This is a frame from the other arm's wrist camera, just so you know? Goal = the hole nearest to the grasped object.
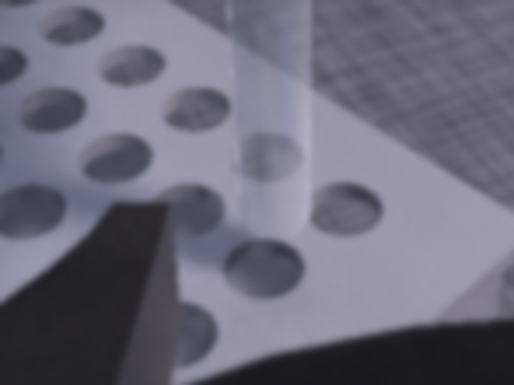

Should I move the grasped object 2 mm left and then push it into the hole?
Yes. It's already straight, so go ahead.

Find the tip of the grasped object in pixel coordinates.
(274, 217)

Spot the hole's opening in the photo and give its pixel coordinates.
(264, 268)

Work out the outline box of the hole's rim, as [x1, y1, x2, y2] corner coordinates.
[222, 238, 304, 299]

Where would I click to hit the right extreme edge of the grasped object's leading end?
(305, 216)

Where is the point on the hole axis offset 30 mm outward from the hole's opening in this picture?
(256, 85)

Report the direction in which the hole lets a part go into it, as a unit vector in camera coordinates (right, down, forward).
[-0.01, 0.72, 0.69]

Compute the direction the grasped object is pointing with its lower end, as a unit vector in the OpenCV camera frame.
[-0.01, 0.72, 0.69]

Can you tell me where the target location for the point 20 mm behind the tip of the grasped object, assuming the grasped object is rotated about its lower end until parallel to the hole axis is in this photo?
(271, 91)

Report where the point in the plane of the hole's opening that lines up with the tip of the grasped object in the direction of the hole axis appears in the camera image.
(276, 264)
